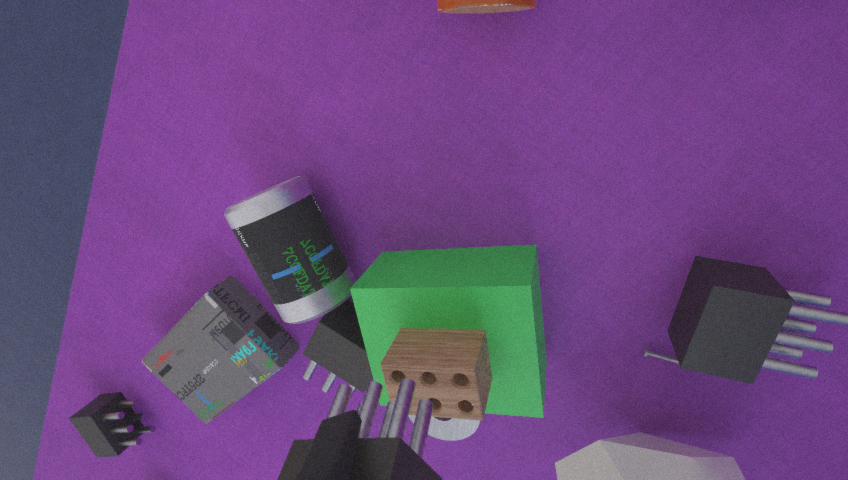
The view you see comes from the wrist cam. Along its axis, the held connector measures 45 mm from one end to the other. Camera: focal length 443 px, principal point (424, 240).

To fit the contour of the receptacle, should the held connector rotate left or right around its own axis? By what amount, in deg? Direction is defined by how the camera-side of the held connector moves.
right, 13 deg
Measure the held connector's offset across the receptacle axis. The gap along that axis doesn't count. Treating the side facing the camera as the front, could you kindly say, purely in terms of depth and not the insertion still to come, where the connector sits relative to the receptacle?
In front of it
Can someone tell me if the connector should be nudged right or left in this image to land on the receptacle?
It should be nudged right.
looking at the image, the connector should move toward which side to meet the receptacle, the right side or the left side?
the right side
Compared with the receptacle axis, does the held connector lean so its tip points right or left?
left
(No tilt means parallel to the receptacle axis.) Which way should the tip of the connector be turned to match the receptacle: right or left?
Right
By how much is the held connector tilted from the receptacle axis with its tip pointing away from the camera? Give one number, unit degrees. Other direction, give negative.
-17
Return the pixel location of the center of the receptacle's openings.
(431, 392)
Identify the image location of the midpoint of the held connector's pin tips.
(385, 395)
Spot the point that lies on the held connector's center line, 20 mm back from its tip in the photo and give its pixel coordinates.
(367, 458)
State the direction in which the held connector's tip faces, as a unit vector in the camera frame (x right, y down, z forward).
[0.20, -0.67, 0.71]
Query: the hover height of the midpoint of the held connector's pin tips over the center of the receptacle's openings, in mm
20 mm
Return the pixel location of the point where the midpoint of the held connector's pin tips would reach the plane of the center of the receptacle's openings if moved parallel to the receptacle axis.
(404, 357)
